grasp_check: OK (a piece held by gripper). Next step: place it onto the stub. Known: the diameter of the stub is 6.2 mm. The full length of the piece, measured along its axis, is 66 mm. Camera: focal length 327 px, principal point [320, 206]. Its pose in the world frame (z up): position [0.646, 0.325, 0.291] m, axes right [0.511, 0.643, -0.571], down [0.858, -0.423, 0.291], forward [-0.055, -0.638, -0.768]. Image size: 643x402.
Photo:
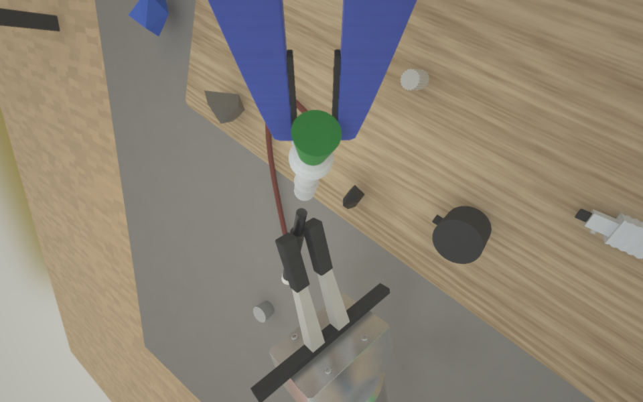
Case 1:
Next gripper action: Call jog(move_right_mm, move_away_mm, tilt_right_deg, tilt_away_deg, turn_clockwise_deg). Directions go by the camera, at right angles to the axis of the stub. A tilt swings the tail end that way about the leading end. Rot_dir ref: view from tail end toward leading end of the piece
jog(0.9, -4.8, 0, 22, 0)
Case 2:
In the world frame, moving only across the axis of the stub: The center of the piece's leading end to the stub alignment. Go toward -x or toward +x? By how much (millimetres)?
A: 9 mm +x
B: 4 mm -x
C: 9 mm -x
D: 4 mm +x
D
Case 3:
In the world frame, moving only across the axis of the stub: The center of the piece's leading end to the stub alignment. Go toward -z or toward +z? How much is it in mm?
+z, 3 mm
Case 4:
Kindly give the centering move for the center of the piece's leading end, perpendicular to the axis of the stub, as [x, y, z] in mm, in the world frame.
[3.7, 0.3, 3.2]
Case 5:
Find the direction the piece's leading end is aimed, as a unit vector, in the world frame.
[0.10, -0.79, -0.61]
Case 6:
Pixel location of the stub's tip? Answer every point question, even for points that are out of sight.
[301, 212]
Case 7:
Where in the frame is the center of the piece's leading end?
[304, 190]
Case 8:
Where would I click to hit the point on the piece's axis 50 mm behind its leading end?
[312, 152]
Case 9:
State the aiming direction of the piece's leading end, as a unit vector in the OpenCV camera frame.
[-0.11, 0.24, 0.96]
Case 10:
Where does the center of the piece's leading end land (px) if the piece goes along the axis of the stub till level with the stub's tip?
[301, 205]
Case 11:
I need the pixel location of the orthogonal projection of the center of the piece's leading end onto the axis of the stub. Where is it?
[304, 198]
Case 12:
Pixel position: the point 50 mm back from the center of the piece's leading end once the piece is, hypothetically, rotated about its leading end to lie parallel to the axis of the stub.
[320, 113]
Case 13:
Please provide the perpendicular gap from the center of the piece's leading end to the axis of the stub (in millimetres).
5 mm
